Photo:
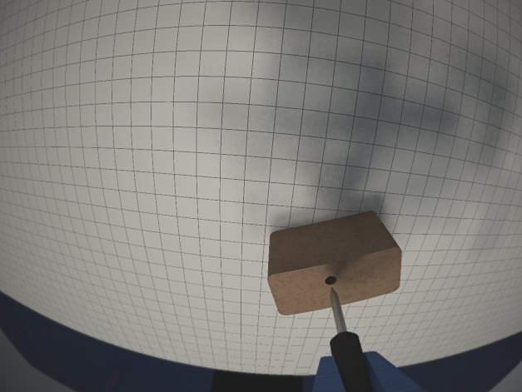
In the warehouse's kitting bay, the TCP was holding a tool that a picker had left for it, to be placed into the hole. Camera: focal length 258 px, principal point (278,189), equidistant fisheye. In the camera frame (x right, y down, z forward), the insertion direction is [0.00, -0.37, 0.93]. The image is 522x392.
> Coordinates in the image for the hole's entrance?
(330,280)
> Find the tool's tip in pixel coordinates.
(331,287)
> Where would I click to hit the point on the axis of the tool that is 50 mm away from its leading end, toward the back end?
(354,387)
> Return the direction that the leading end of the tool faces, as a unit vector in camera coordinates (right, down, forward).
[0.00, -0.37, 0.93]
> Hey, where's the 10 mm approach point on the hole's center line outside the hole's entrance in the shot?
(334,296)
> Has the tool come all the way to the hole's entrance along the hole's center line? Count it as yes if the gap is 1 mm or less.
no
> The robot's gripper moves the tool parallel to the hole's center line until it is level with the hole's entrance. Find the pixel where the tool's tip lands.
(330,282)
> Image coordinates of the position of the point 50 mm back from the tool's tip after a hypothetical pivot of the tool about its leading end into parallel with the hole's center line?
(354,387)
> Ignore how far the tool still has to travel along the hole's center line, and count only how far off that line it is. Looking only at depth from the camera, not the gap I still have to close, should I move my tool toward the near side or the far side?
Toward the near side.
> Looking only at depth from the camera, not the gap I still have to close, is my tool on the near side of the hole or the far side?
It's on the far side.
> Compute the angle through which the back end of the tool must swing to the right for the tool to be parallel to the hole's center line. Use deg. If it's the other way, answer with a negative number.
0
